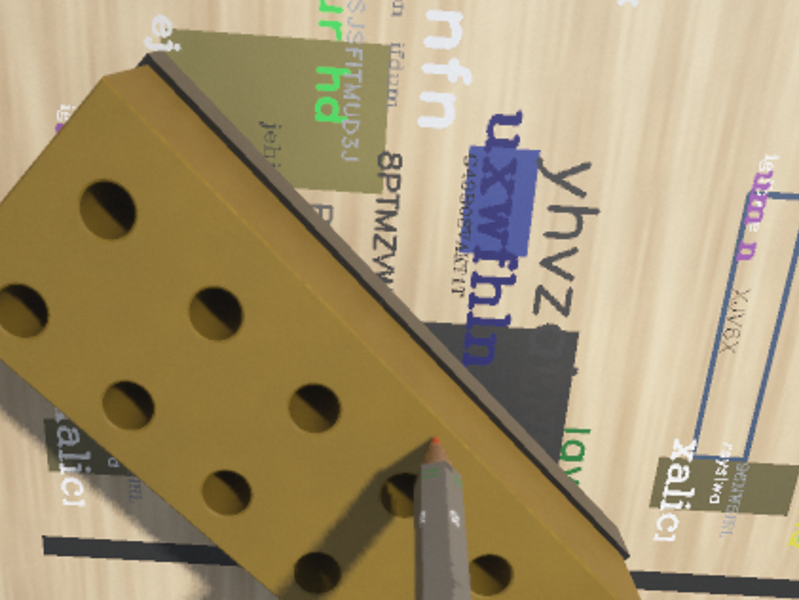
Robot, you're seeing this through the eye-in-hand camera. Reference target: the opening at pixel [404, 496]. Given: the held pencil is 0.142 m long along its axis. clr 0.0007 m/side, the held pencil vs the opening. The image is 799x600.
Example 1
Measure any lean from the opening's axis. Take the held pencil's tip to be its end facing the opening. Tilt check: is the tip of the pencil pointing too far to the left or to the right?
right
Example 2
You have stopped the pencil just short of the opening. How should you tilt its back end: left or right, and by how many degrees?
Right, 2°
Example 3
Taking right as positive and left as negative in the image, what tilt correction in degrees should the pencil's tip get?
-2°
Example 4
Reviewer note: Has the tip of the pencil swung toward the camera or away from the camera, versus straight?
The tip has swung 6° toward the camera.
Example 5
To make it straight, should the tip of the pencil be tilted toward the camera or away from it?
The tip should be tilted 6° away from the camera.
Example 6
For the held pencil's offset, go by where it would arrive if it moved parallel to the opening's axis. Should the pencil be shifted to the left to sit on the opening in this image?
Yes
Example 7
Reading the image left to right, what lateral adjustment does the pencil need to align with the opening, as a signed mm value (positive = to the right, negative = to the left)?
-9 mm
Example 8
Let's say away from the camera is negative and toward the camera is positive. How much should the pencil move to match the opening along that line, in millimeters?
-15 mm
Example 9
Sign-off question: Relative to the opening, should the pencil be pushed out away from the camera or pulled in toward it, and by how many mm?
Out away from the camera, 15 mm
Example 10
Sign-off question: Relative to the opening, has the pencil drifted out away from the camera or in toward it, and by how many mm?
In toward the camera, 15 mm
